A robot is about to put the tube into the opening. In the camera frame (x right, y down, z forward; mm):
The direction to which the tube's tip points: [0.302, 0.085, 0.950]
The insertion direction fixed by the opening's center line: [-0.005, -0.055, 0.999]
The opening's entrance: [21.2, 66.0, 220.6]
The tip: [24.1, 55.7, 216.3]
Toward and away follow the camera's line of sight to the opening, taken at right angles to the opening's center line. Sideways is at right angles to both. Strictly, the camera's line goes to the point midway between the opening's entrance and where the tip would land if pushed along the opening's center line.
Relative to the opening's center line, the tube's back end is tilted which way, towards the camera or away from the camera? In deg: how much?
Towards, 13°
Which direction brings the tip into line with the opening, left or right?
Left
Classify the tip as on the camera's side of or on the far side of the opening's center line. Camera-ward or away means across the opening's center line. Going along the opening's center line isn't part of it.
Camera's side
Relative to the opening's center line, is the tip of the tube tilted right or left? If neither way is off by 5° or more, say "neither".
Right
